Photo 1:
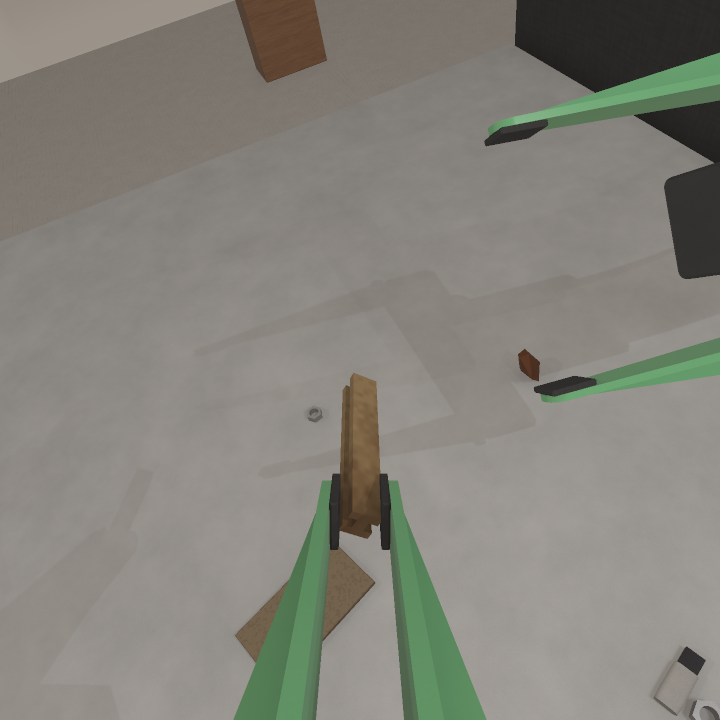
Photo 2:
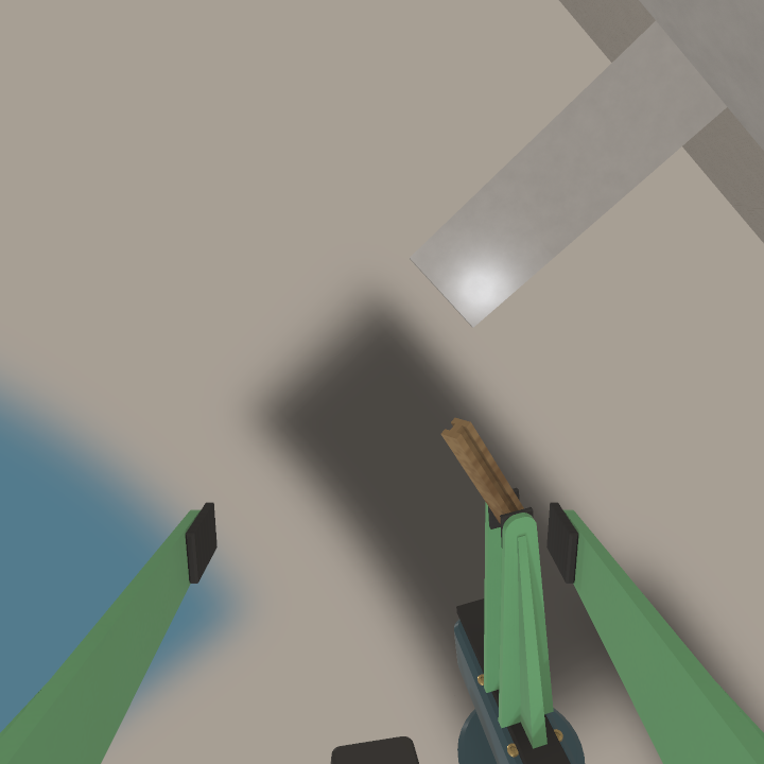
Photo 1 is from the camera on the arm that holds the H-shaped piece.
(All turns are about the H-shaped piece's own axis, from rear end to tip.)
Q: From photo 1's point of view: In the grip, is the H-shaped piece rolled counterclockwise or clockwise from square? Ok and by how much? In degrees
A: 26° clockwise

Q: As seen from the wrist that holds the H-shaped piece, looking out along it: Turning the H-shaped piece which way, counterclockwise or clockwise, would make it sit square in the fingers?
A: Counterclockwise
